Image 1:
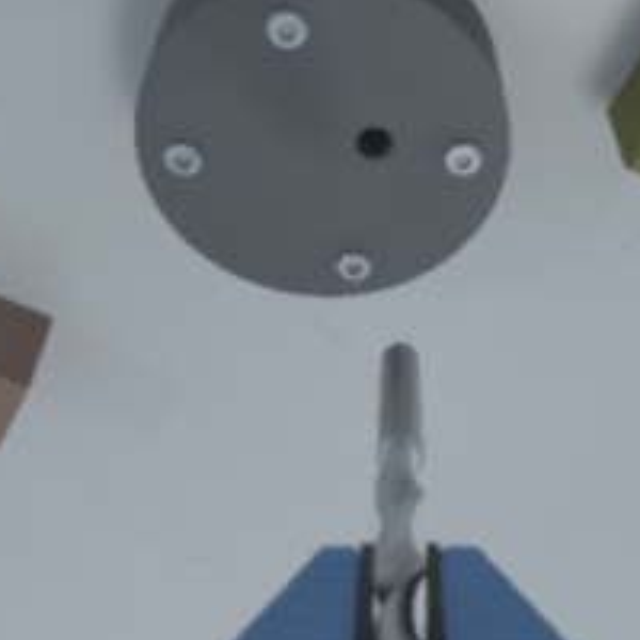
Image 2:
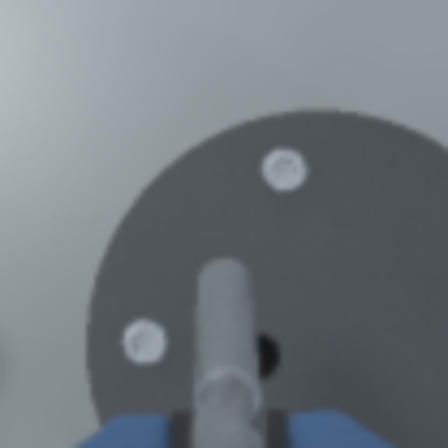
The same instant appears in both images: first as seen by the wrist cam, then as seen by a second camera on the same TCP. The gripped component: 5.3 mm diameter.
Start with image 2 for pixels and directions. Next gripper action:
Swing the gripped component's rear end 21° toward the top of the picture, pivoting on its leading end. Move the gripped component 3 mm to the right and 8 mm toward the bottom of the picture. Then push it straight in.
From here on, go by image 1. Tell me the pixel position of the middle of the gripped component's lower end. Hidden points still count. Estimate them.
[400, 359]
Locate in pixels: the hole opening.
[373, 144]
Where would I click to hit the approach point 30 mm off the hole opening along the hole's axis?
[374, 259]
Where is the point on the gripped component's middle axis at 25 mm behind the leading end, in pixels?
[400, 443]
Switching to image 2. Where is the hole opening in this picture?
[257, 357]
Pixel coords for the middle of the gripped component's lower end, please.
[224, 282]
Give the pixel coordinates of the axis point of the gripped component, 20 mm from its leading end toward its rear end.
[226, 358]
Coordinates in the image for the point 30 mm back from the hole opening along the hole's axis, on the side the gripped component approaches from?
[258, 361]
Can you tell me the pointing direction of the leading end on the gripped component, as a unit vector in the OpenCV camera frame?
[-0.02, -0.24, 0.97]
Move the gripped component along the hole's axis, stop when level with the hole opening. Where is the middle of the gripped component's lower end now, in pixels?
[231, 295]
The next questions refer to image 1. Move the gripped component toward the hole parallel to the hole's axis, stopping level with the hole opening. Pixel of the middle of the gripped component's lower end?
[394, 185]
